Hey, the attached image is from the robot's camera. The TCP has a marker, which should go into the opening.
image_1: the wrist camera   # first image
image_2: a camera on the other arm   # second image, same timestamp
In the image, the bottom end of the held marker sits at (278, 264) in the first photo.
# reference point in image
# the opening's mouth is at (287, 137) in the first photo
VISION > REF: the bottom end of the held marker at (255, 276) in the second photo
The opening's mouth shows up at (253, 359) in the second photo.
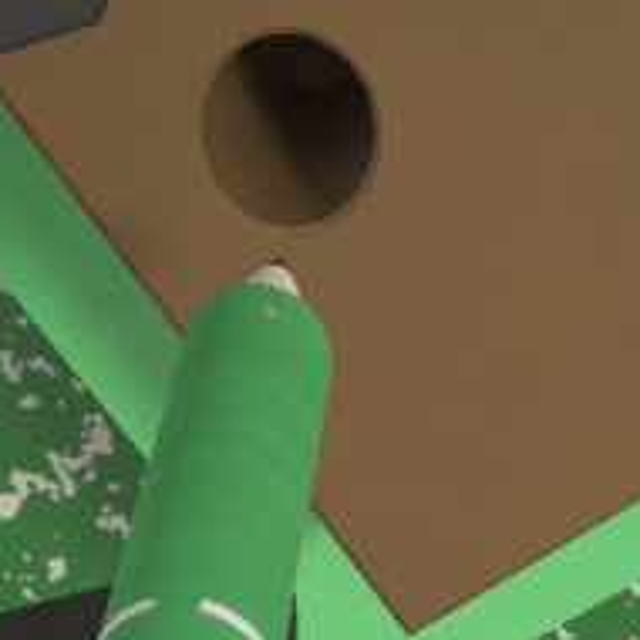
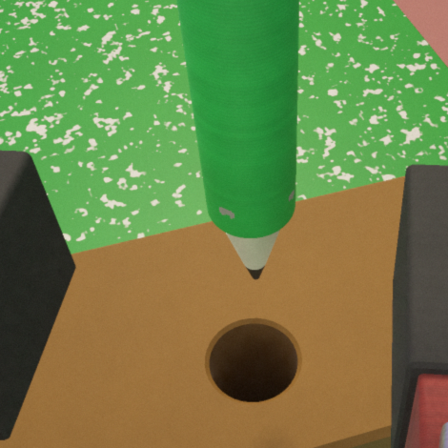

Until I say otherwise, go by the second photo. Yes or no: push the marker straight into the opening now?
Yes. It's lined up and straight, so push it straight in.
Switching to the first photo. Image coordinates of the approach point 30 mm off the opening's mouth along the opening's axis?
(257, 257)
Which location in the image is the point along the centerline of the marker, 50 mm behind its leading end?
(216, 538)
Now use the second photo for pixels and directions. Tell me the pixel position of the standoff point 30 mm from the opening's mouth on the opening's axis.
(246, 280)
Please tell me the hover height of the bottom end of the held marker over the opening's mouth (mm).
29.1 mm
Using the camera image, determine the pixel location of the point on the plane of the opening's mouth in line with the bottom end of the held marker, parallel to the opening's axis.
(260, 353)
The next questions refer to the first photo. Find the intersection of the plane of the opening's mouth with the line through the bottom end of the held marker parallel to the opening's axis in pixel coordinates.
(305, 147)
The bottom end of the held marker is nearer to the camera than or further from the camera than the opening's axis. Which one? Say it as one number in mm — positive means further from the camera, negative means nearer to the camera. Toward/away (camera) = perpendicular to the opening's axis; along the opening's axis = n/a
+0.4
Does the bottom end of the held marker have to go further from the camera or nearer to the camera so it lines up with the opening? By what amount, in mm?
nearer, 0.4 mm
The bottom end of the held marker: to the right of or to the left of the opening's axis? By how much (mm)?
right, 2.2 mm
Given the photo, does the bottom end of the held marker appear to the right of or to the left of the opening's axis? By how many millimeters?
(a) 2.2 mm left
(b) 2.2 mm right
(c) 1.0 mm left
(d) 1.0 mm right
b
